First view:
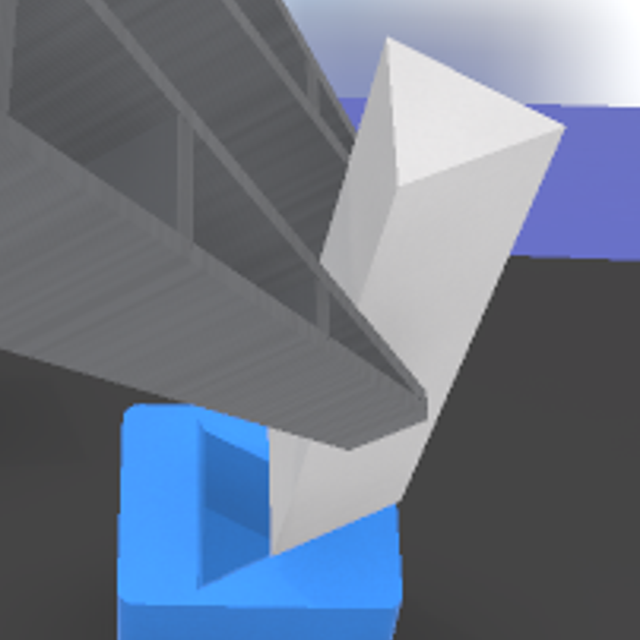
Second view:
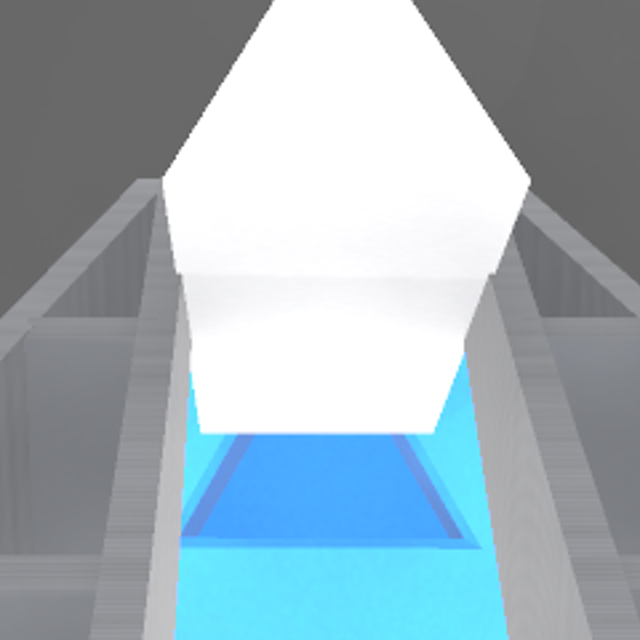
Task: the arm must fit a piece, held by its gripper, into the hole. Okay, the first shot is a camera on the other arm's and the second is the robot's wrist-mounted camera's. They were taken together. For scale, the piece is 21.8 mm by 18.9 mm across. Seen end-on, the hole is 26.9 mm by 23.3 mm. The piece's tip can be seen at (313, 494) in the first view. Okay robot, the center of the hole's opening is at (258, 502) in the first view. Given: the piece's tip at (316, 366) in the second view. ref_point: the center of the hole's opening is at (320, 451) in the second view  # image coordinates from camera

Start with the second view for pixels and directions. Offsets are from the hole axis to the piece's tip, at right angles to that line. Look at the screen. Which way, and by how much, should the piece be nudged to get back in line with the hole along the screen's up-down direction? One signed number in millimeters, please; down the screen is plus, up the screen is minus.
+7.7 mm
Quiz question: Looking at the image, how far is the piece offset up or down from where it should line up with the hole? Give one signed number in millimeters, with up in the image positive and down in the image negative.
+7.7 mm
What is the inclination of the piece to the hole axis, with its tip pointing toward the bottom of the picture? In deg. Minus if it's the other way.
6.3
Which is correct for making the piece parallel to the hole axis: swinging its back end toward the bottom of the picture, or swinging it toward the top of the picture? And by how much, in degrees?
down, 6.3 degrees
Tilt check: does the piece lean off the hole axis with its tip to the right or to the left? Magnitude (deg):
left, 2.1 degrees
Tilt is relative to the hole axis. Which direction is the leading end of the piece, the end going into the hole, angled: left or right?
left
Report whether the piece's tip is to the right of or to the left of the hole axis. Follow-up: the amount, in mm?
left, 0.4 mm
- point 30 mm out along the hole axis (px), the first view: (271, 371)
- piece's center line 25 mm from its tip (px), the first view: (350, 391)
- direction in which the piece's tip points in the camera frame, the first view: [-0.12, 0.51, 0.85]
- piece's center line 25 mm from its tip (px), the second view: (322, 298)
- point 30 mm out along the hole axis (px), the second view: (316, 423)
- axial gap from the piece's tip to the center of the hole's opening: 1.8 mm
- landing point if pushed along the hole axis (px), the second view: (316, 368)
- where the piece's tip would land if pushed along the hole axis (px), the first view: (312, 501)
